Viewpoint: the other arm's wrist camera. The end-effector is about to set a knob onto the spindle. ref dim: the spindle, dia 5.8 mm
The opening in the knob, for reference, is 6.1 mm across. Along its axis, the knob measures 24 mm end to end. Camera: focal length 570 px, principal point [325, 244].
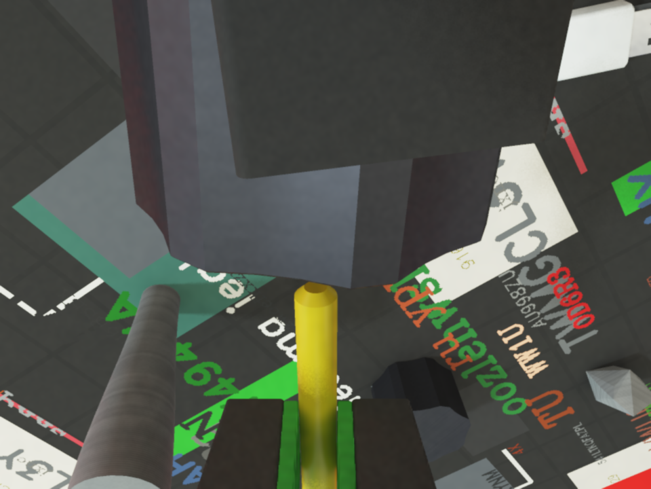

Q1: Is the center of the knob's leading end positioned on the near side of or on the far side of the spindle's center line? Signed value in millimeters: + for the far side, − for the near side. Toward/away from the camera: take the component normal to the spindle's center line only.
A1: -12
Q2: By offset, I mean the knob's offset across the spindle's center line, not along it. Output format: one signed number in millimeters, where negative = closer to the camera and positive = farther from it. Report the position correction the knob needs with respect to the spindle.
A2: 12
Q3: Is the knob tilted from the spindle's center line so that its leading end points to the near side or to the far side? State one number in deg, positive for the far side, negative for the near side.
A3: -1.3
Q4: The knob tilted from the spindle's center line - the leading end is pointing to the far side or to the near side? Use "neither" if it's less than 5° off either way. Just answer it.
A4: neither
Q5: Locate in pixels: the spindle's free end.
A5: [315, 286]
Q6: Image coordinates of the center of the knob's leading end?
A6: [312, 200]
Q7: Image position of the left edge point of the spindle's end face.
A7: [303, 287]
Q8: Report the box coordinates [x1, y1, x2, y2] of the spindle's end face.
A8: [303, 280, 327, 293]
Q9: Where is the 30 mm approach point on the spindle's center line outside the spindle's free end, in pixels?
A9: [311, 53]
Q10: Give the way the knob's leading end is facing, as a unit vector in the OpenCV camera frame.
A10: [-0.05, 0.88, 0.47]
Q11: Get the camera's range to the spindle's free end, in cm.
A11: 7.6 cm
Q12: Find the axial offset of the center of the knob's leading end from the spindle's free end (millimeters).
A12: 18 mm
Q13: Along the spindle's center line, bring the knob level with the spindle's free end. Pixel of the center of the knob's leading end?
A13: [315, 347]
